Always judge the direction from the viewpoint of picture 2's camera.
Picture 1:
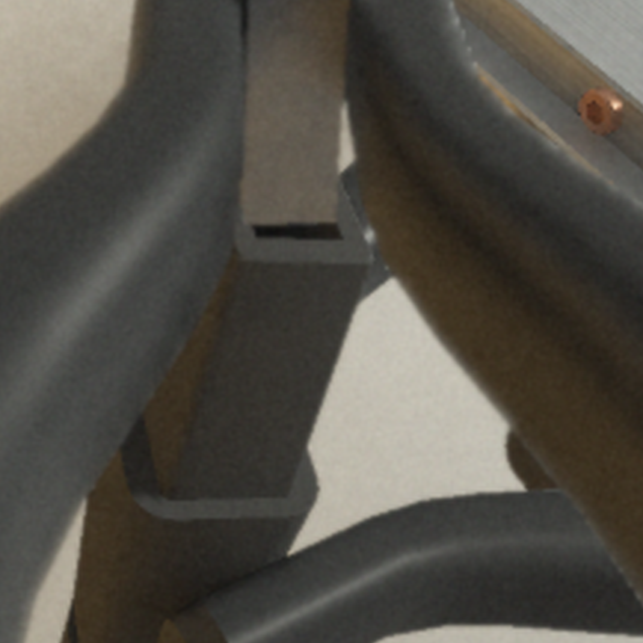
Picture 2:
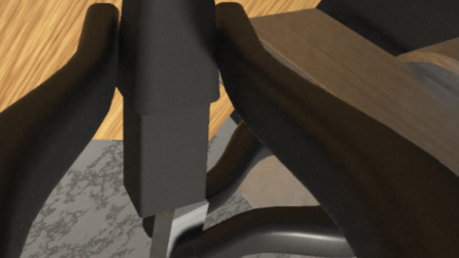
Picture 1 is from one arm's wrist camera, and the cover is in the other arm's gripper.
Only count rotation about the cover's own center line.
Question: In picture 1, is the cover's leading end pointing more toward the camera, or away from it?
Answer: toward
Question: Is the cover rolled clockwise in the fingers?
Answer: no
